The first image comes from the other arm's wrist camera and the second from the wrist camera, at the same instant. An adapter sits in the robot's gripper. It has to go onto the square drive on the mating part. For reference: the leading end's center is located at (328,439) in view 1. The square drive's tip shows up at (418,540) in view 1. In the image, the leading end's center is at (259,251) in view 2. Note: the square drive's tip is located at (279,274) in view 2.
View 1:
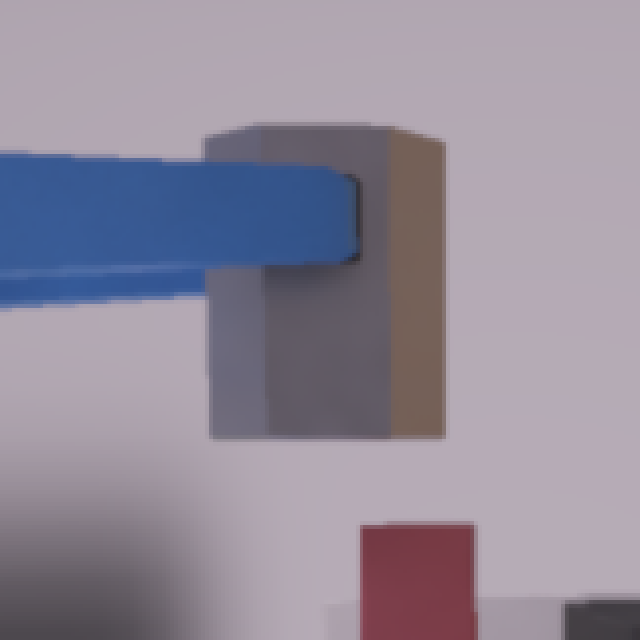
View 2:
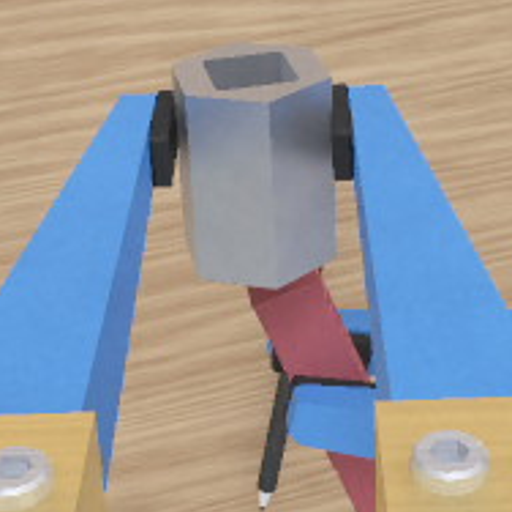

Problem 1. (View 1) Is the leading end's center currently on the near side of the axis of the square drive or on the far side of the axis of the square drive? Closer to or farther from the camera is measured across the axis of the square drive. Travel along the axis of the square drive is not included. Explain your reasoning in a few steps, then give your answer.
View 1: leading end at (328,439), square drive at (418,540)
View 2: leading end at (259,251), square drive at (279,274)
Let g be the gap along the axis, d the offset away from view 1's camera, and s the offset to the right in view 1
s ≈ -7.5 mm
In view 1 it looks 8.5 mm out along the axis: 0.96 g - 0.28 d - 0.01 s = 8.5
In view 2 it looks -1.0 mm across the axis (right is positive): -1.0 d + 0.03 s = -1.0
Solving: g = 9.0 mm, d = 0.8 mm
So: Far side
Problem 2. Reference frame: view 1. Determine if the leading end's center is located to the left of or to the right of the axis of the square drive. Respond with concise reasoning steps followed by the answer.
Leading end at (328,439), square drive at (418,540)
Gap along the axis ≈ 9.1 mm
Pushed straight on, it lands at (329,543)
Its miss has a component of 89.6 px left
Scale that way ≈ 11.95 px/mm
Offset = 89.6 / 11.95 = 7.5 mm
So: Left
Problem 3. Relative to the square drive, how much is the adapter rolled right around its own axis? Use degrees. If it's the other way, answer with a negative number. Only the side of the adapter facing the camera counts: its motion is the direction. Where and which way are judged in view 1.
5
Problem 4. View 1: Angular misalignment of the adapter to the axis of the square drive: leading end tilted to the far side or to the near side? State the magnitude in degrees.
20° to the far side
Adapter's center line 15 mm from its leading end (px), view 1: (326,257)
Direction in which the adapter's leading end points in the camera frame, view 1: [0.00, 0.98, 0.18]
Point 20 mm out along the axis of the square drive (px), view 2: (220,153)
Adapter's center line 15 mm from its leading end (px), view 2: (253,142)
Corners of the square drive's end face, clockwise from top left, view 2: (242,270), (305,242), (318,278), (251,307)
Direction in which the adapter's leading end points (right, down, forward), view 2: [0.04, 0.91, 0.42]
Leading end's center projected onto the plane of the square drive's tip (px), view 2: (286,305)
